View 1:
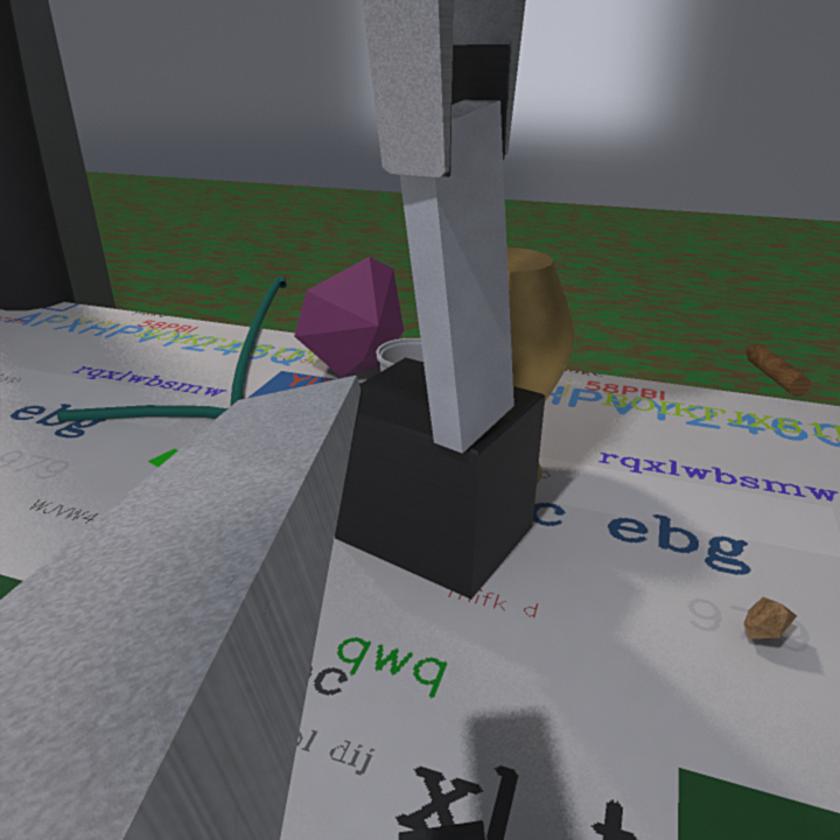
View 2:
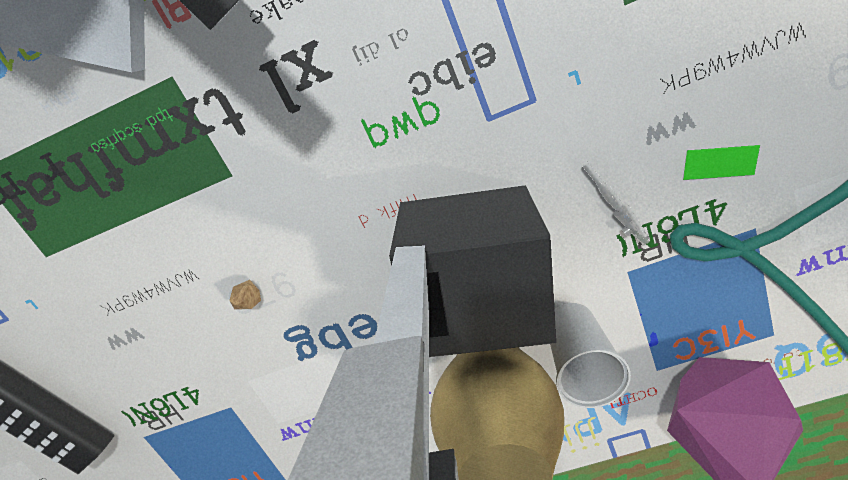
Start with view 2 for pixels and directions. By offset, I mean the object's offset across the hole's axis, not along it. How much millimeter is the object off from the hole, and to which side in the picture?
8 mm to the left
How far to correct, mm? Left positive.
-8 mm
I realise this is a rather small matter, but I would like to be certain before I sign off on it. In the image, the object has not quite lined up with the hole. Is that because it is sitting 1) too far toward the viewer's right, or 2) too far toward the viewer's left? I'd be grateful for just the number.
2
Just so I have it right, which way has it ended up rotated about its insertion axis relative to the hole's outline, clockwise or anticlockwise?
Clockwise
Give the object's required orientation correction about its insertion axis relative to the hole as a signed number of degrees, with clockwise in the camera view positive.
-5°
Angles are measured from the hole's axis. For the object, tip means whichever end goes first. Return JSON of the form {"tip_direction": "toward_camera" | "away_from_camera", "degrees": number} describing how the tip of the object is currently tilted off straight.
{"tip_direction": "away_from_camera", "degrees": 9}
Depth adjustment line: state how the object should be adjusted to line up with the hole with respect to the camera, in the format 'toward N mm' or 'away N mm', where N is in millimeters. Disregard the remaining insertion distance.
away 13 mm
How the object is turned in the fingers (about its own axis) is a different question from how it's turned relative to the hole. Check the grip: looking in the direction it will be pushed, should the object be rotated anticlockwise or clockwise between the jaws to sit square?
It should be rotated anticlockwise between the jaws.
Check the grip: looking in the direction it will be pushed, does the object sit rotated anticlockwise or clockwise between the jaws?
It sits rotated clockwise between the jaws.
